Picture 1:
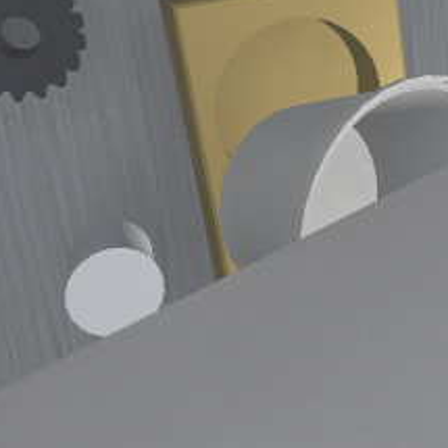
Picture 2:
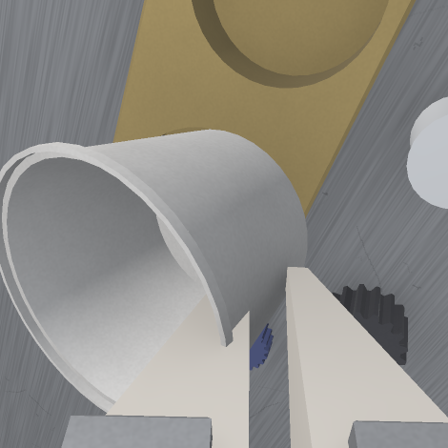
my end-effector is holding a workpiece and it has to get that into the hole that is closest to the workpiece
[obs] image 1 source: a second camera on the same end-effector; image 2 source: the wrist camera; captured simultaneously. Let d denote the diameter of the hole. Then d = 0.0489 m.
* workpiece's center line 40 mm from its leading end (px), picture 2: (106, 298)
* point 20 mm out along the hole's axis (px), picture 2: (180, 235)
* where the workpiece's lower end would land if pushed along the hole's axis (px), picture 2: (252, 181)
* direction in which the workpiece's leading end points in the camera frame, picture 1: [-0.54, -0.03, 0.84]
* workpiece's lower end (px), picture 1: (304, 199)

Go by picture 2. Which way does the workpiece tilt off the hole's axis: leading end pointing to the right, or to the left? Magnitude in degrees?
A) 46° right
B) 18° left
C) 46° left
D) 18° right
D

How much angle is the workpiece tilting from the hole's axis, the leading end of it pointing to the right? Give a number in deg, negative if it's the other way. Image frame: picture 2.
18
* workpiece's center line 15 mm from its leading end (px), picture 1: (342, 210)
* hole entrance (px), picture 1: (300, 105)

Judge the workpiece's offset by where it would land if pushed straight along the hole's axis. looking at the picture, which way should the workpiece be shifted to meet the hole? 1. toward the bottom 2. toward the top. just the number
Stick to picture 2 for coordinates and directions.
1

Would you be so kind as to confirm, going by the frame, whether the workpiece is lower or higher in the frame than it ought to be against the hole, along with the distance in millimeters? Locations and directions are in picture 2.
Higher, 9.8 mm

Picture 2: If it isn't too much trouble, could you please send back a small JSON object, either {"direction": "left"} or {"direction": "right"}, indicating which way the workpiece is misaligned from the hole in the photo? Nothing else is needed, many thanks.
{"direction": "right"}

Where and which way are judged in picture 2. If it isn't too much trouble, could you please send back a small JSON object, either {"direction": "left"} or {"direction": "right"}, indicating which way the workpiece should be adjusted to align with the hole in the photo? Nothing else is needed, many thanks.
{"direction": "left"}
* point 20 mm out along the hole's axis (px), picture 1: (325, 122)
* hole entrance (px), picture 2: (203, 206)
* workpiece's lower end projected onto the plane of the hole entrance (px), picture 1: (271, 163)
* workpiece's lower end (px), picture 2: (224, 223)

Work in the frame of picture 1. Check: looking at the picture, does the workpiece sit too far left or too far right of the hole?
Too far left

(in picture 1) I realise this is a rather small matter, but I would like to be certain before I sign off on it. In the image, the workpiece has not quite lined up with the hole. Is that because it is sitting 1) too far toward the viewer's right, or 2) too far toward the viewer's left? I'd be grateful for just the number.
2
